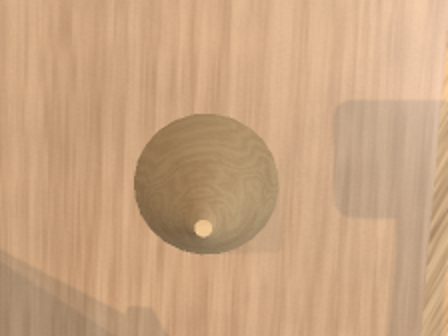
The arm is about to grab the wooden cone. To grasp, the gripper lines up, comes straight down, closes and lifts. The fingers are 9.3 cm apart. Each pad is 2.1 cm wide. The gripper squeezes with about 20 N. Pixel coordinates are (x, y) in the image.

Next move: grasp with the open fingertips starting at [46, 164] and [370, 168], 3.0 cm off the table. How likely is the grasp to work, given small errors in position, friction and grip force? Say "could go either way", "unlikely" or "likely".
could go either way
